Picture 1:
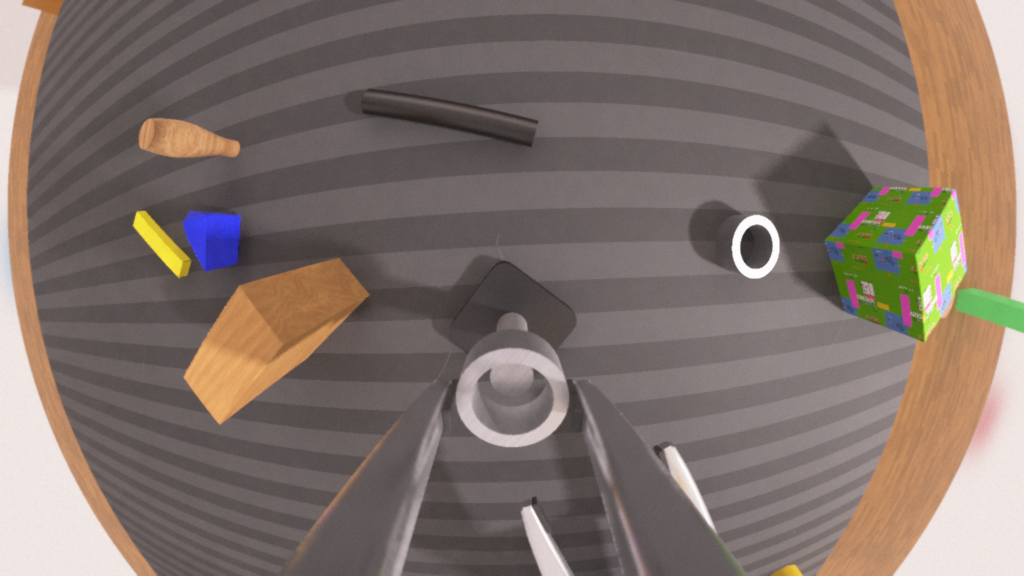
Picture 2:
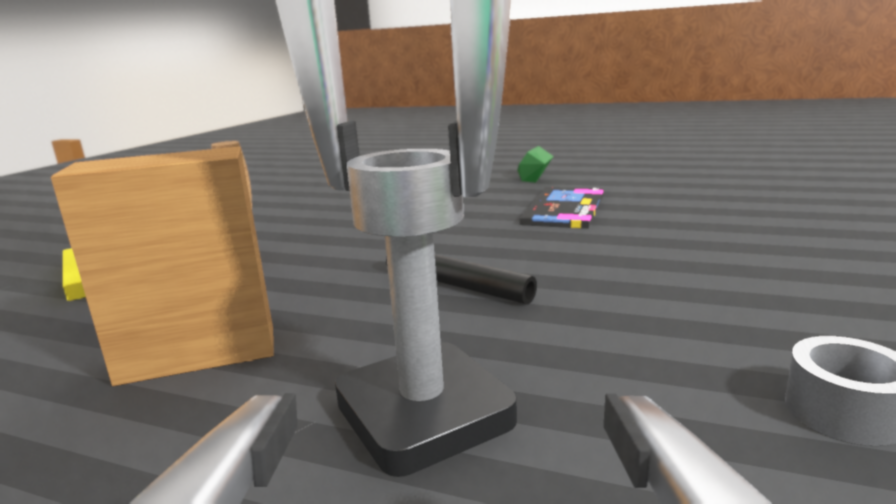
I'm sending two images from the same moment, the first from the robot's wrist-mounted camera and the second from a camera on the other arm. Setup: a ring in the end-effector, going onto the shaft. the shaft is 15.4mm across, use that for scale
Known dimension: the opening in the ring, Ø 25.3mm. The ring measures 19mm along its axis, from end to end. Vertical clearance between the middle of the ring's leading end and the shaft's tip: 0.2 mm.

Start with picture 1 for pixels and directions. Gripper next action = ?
It's lined up and straight, so push it straight on.
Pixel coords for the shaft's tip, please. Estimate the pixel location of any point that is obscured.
(511, 377)
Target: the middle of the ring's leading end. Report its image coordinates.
(512, 375)
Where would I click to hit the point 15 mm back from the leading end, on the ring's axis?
(512, 394)
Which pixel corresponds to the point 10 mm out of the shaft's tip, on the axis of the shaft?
(511, 389)
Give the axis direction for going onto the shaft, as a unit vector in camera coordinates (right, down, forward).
[0.00, -0.20, 0.98]
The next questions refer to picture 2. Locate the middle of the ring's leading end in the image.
(408, 219)
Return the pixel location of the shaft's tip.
(407, 220)
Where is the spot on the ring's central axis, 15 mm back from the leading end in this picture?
(405, 172)
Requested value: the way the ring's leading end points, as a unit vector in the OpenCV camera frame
[0.05, 0.94, 0.34]
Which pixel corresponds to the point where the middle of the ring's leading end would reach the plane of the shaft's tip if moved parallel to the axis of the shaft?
(409, 219)
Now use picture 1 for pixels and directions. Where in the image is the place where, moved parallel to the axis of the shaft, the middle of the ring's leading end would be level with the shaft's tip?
(512, 375)
